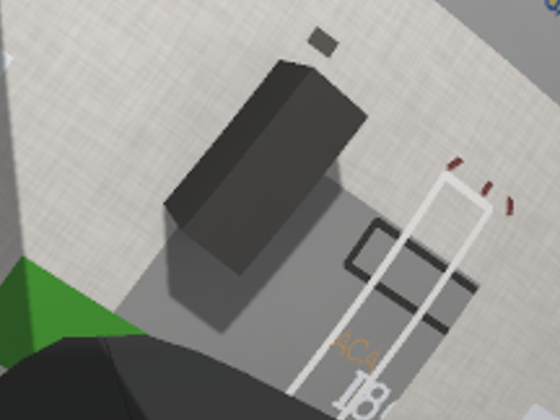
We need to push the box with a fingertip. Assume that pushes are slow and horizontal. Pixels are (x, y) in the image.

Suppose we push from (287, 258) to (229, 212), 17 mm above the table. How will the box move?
It slides, and turns clockwise by about 30° (seen from above).
